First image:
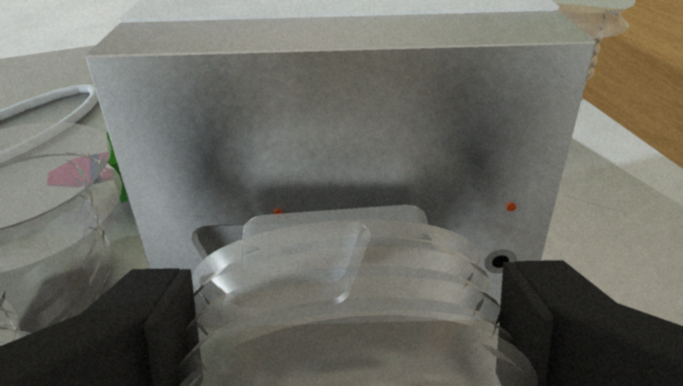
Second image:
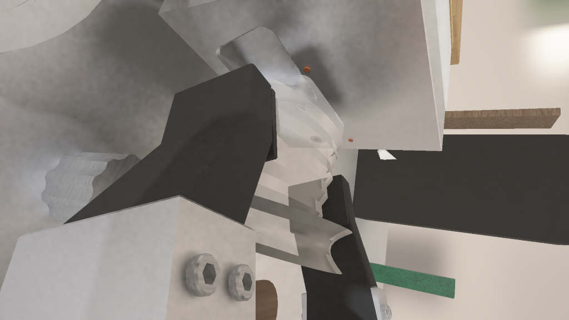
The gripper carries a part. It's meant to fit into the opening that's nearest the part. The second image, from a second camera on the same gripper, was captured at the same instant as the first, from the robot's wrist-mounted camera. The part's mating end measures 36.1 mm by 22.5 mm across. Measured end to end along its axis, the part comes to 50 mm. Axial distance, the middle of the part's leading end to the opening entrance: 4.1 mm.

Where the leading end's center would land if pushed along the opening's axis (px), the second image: (303, 92)
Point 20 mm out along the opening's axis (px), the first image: (277, 336)
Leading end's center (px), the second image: (301, 102)
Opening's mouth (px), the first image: (284, 267)
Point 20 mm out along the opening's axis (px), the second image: (249, 126)
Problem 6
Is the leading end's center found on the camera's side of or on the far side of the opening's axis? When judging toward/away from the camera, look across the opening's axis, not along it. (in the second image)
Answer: Far side
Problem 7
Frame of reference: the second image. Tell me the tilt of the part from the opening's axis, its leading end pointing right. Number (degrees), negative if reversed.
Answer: 3
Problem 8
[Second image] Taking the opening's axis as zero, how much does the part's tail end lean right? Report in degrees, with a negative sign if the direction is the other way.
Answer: -3
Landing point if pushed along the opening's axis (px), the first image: (335, 235)
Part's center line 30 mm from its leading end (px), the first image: (349, 375)
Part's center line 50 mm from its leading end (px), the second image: (256, 245)
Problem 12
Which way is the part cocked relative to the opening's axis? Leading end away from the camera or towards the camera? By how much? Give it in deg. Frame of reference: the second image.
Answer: Towards, 7°
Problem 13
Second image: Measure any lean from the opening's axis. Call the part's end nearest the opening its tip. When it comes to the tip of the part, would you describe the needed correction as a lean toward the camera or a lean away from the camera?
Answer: Away
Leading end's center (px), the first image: (335, 247)
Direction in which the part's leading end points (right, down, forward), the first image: [-0.09, -0.65, 0.76]
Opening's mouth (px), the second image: (265, 73)
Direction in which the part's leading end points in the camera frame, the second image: [0.29, -0.93, 0.22]
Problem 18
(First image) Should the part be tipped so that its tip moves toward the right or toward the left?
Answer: Its tip should move toward the right.
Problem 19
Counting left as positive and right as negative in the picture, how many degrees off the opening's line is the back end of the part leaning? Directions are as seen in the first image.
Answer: -5°
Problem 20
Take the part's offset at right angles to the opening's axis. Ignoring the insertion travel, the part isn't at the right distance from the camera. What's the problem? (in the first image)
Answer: It's too close to the camera.
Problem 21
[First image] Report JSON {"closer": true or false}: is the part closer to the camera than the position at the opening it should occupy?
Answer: {"closer": true}
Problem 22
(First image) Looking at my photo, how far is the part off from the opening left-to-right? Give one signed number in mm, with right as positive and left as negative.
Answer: +11 mm
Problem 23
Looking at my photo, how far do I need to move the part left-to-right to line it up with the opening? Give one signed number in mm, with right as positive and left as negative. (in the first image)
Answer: -11 mm
